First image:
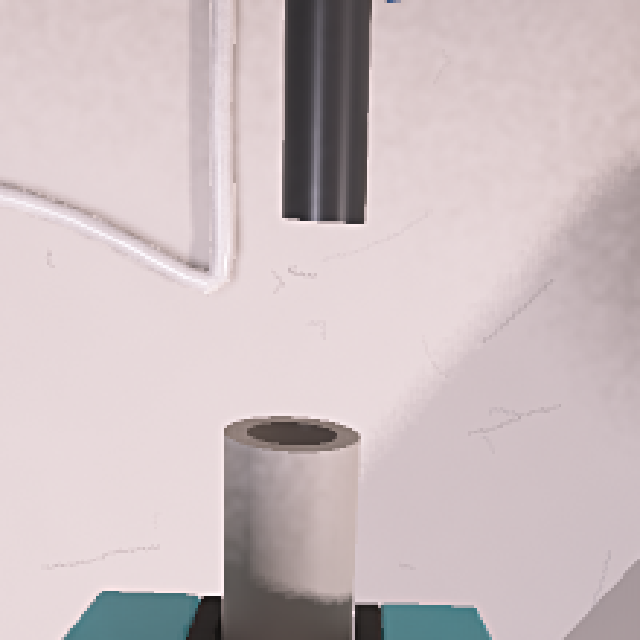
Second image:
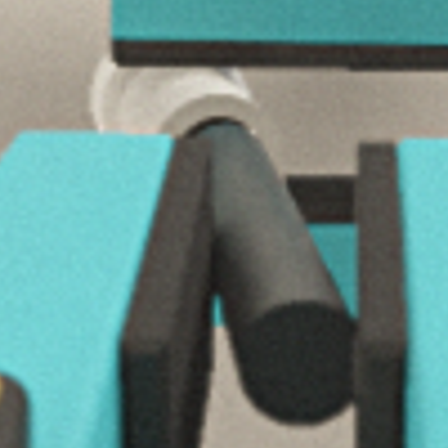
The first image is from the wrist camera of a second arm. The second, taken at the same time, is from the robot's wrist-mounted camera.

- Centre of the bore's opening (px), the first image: [292, 433]
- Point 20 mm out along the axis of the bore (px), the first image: [298, 164]
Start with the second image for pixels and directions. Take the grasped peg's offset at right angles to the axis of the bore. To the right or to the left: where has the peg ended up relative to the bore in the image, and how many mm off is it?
To the left, 1.6 mm
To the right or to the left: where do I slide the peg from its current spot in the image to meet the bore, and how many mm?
To the right, 1.6 mm
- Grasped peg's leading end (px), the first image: [323, 220]
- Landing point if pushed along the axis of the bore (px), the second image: [198, 136]
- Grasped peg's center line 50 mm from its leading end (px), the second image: [288, 326]
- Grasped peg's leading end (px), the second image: [226, 167]
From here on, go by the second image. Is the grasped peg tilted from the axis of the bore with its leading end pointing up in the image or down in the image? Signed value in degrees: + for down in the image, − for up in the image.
0
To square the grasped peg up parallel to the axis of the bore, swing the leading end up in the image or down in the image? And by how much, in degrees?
0°
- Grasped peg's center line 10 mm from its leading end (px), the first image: [326, 75]
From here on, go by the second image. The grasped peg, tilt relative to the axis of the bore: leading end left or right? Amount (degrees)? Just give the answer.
Right, 4°
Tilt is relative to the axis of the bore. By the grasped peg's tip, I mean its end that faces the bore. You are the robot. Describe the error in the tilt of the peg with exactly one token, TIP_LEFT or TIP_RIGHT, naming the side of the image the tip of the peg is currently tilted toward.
TIP_RIGHT
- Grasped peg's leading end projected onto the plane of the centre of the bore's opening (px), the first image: [317, 429]
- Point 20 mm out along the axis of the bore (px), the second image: [257, 202]
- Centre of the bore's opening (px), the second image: [219, 160]
